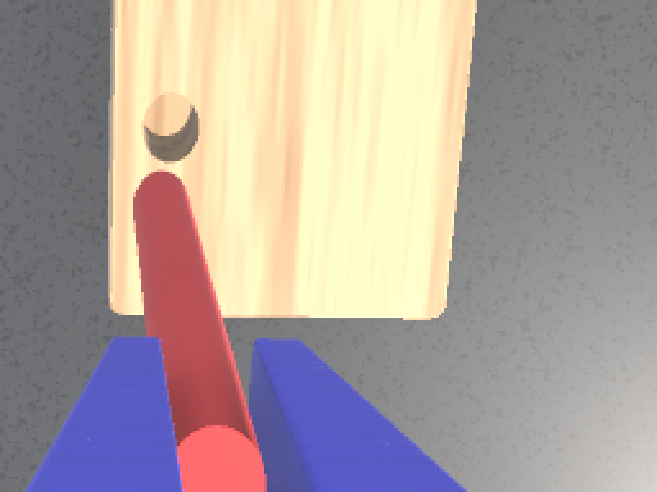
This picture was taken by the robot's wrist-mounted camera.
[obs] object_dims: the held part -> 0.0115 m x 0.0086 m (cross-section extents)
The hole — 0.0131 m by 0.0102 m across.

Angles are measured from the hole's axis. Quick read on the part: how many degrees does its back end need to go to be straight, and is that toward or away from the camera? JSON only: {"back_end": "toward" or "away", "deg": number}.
{"back_end": "away", "deg": 2}
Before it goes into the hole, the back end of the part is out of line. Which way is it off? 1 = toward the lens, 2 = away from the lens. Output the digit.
1
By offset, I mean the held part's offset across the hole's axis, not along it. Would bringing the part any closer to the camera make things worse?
No
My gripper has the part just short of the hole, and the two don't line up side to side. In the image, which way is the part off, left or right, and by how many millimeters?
Left, 4.0 mm
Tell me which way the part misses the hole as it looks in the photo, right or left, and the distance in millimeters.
Left, 4.0 millimeters
